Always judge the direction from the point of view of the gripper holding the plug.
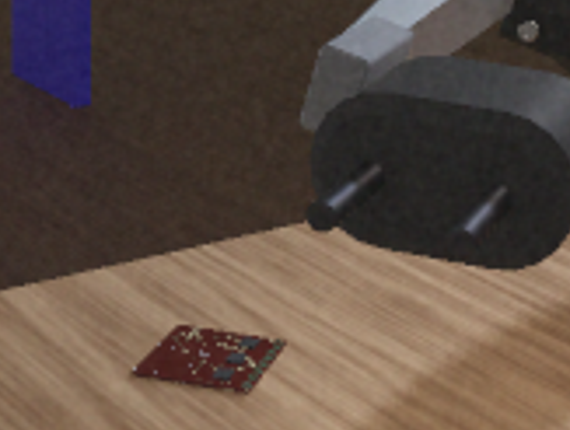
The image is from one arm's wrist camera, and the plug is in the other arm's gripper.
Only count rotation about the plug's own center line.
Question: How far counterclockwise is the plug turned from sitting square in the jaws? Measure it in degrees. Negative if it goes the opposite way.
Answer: -14

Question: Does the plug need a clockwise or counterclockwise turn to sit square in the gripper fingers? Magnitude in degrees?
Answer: counterclockwise, 14°
